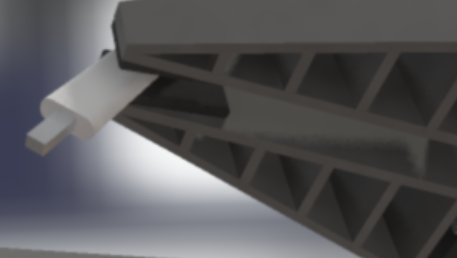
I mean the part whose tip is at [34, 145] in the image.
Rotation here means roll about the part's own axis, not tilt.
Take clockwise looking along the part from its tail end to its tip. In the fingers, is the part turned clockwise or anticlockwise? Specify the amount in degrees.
Clockwise, 4 degrees
